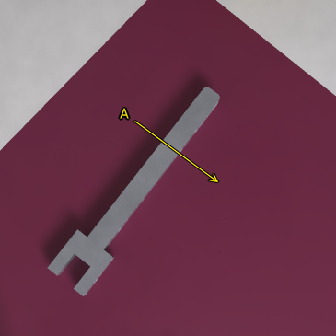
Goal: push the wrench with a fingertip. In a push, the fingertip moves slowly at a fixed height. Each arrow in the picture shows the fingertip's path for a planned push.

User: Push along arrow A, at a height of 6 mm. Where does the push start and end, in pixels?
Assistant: From (135, 121) to (217, 181)

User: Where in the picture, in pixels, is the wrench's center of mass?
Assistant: (135, 193)

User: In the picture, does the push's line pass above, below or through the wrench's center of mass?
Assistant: Above it

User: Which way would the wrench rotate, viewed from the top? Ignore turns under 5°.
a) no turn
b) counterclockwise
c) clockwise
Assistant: c
